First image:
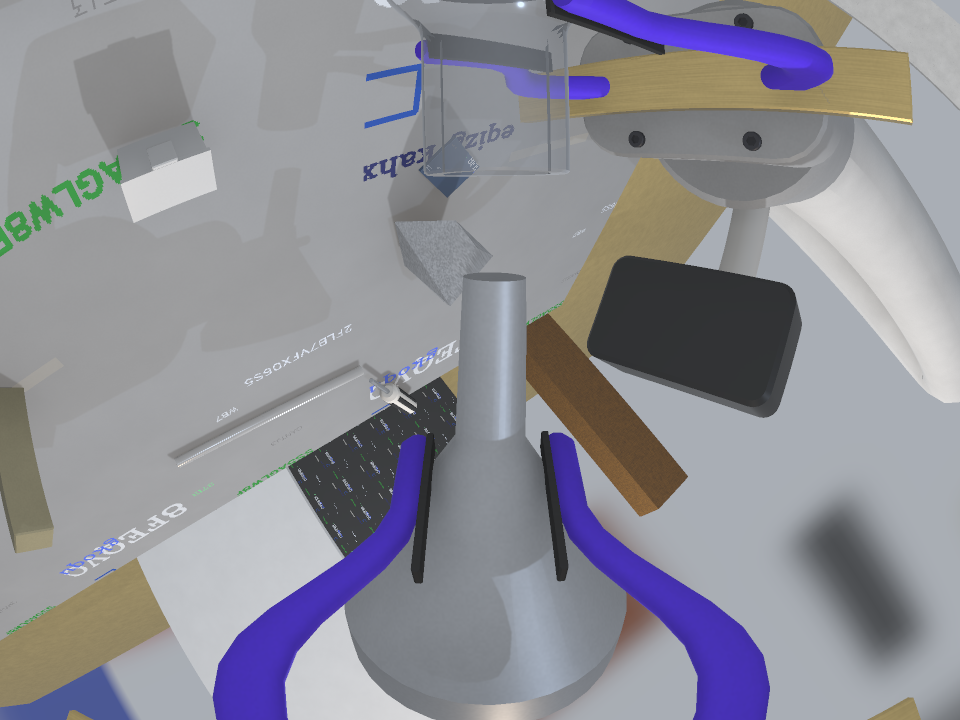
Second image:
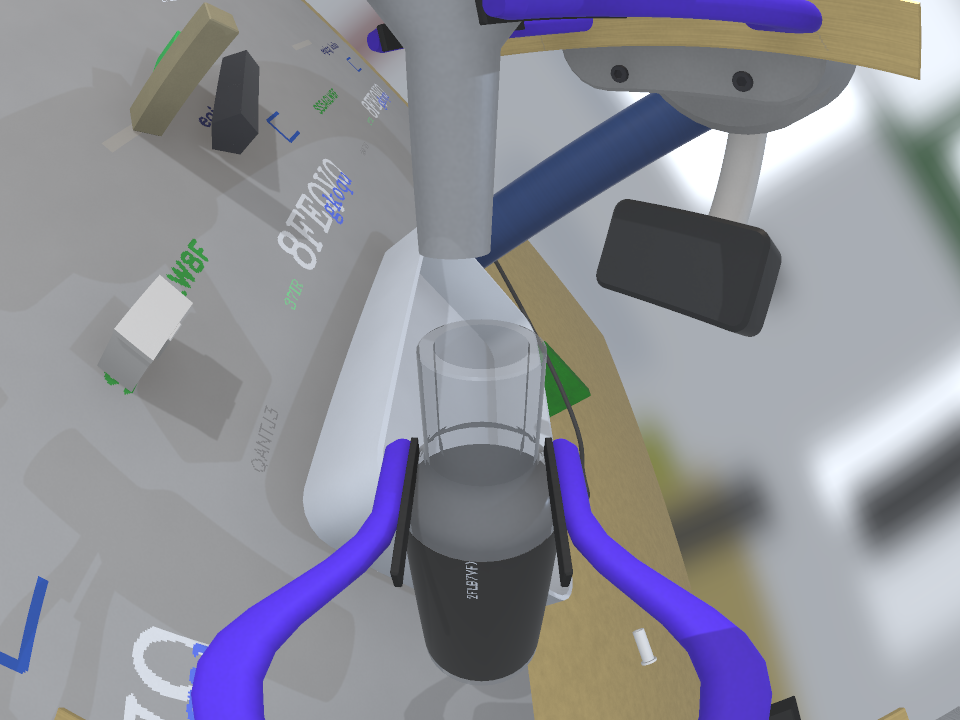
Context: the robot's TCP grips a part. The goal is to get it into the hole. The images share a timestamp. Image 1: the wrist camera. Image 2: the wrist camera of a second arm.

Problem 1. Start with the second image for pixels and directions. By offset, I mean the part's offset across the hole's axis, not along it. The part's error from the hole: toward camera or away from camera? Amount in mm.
Toward camera, 2.7 mm.
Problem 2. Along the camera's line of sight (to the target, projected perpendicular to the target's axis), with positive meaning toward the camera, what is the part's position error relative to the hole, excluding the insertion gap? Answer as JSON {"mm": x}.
{"mm": 2.7}
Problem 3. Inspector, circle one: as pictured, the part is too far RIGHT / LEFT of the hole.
Left
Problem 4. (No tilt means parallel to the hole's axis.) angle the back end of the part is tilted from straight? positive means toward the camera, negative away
-3°
